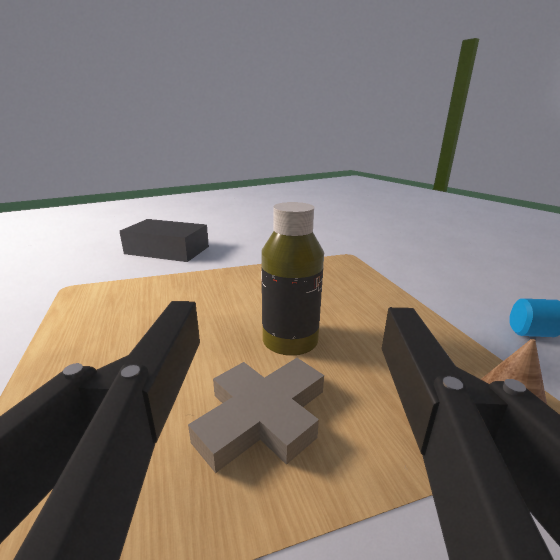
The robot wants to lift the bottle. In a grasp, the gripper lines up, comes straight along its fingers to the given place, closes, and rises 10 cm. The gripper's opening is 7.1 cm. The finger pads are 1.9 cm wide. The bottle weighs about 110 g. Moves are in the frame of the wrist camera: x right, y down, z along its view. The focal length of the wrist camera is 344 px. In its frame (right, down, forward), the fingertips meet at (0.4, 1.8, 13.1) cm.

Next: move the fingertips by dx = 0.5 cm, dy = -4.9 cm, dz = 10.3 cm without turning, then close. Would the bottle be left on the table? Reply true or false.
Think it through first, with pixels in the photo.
Open fingertips: (240, 232) and (345, 234)
Their height above the table: 9.2 cm
Way in: clear.
The fingers overlap it by 0.9 cm from their tips.
They meet a corner or a slope.
That's too steep for friction to hold.
Answer: true

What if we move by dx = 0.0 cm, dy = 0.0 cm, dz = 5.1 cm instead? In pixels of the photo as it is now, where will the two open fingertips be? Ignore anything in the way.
(220, 311) and (355, 315)

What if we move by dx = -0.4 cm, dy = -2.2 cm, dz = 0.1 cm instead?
(187, 265) and (372, 269)

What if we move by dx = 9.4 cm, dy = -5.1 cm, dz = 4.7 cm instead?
(400, 213) and (540, 216)

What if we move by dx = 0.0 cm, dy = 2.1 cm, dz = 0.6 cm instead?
(201, 372) and (379, 379)

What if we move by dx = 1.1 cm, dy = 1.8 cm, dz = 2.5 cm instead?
(234, 355) and (391, 361)

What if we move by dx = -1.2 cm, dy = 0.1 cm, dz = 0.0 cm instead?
(167, 327) and (354, 333)

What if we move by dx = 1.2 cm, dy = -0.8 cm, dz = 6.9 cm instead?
(245, 294) and (368, 297)

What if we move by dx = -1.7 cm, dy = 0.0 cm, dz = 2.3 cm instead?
(172, 316) and (331, 321)
